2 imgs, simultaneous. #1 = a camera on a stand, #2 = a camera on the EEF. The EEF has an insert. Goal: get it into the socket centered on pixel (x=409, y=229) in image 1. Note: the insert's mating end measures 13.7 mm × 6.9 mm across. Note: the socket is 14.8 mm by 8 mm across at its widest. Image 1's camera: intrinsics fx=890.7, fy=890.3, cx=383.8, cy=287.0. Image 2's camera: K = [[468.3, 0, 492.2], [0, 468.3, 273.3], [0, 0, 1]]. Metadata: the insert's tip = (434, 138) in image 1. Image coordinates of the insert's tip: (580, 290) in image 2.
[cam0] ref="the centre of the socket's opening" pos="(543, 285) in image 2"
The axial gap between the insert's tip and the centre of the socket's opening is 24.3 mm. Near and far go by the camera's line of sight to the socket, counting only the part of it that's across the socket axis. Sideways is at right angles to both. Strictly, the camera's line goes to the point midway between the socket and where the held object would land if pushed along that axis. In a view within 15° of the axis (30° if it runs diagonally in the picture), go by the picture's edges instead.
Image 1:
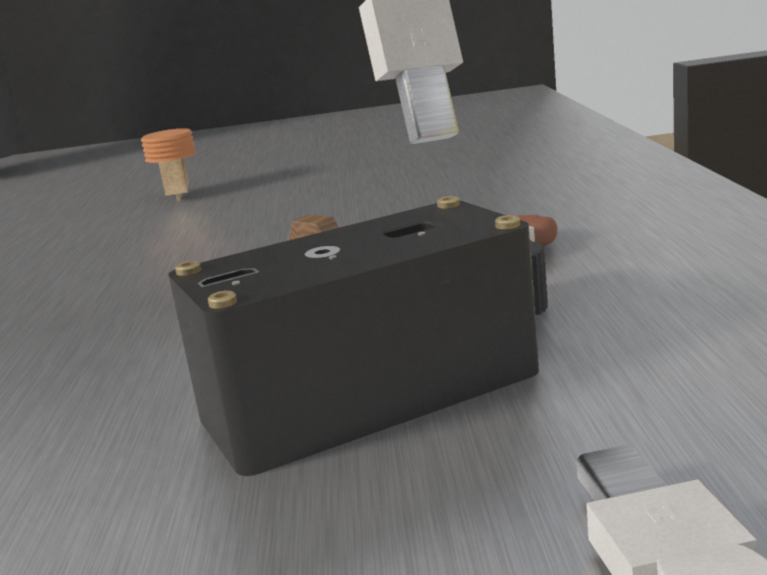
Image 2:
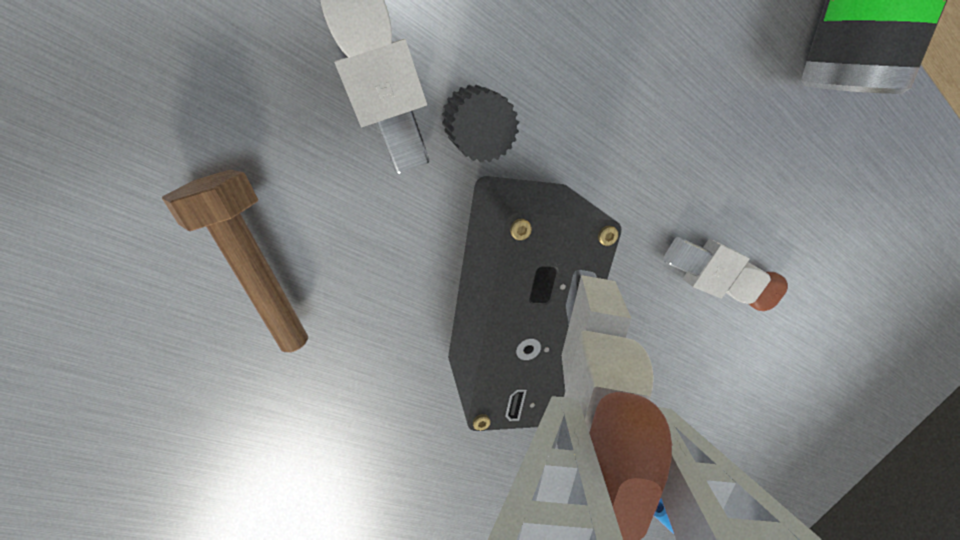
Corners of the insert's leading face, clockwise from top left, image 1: (409, 144), (419, 138), (459, 132), (449, 138)
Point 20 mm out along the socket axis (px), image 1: (401, 161)
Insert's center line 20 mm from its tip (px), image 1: (419, 69)
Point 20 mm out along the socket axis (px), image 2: (565, 314)
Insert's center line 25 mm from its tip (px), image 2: (589, 329)
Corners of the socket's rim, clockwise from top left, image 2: (537, 266), (558, 267), (549, 304), (529, 303)
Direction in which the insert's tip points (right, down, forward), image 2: [0.08, -0.36, 0.93]
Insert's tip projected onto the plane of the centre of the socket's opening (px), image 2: (551, 257)
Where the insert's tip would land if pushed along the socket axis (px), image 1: (443, 220)
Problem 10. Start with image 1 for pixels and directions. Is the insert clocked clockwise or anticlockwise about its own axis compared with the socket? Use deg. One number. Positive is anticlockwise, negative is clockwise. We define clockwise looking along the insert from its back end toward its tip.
0
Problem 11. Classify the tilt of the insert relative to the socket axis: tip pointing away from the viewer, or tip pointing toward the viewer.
Toward
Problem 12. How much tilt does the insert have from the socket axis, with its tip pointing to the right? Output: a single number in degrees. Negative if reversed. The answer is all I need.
+6
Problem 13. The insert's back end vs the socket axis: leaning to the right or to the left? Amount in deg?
6° left
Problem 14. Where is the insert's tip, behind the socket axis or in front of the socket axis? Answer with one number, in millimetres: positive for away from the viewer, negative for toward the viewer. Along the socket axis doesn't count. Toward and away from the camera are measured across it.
+4.7
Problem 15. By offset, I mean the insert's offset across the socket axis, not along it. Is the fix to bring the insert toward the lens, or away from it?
Toward the lens, 4.7 mm.
